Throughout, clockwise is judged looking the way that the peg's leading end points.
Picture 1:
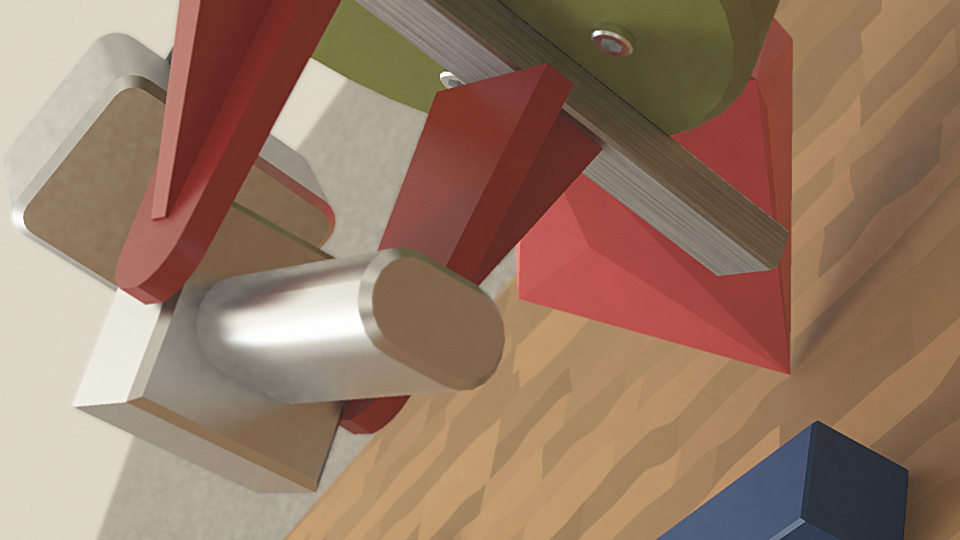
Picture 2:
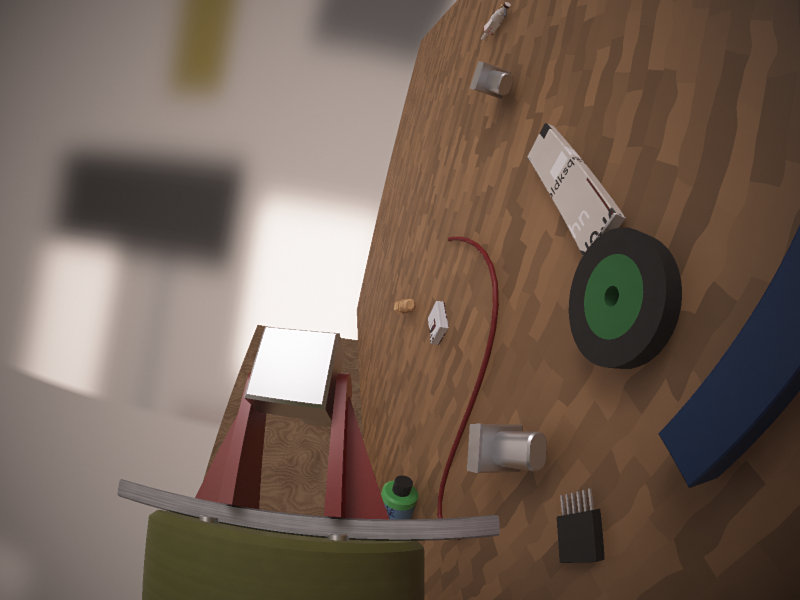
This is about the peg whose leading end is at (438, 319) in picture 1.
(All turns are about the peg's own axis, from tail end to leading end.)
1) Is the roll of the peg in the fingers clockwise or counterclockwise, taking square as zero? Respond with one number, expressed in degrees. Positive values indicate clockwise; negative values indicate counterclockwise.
5
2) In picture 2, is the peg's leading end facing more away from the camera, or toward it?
away
